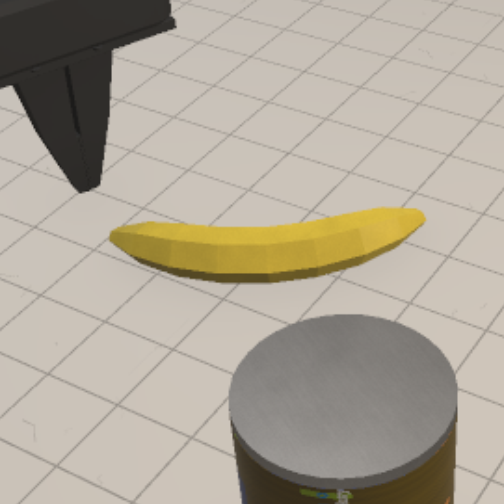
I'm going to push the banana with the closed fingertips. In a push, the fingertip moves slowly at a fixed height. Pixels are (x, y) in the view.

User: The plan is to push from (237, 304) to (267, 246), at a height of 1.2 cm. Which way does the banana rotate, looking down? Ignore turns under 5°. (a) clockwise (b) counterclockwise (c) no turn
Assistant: c
